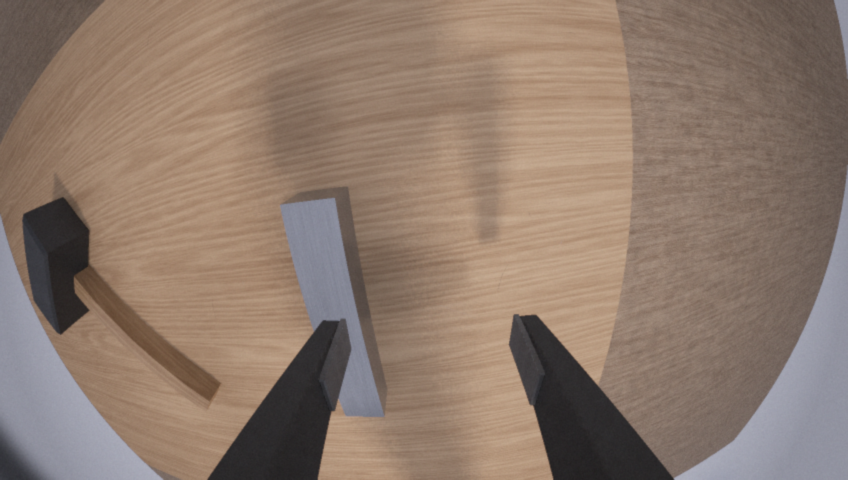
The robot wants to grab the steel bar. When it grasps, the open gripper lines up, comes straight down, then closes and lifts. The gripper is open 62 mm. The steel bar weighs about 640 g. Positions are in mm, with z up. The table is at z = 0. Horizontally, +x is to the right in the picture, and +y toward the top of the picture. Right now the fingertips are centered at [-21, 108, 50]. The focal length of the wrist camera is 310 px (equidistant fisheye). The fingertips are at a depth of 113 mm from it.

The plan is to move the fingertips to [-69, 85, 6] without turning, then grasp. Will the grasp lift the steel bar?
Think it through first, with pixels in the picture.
Open fingertips: [288, 312] and [396, 314]
Their height above the table: 6 mm
Way in: clear.
The fingers overlap it by 17 mm from their tips.
Width at the pads: 25 mm
Once gripped, the pads press on it head-on.
Weight: about 640 g
Center of mass: [343, 321], 1 mm horizontally from the middle of where it's gripped
The pads can hold that.
Answer: Yes

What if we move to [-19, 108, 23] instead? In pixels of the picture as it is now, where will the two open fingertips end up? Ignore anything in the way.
[364, 296] and [499, 293]

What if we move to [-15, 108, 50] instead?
[365, 334] and [526, 328]

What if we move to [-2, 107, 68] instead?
[394, 367] and [570, 354]

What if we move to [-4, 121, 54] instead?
[391, 311] and [562, 302]

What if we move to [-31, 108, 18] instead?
[343, 290] and [474, 288]

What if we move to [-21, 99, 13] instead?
[365, 301] and [490, 298]
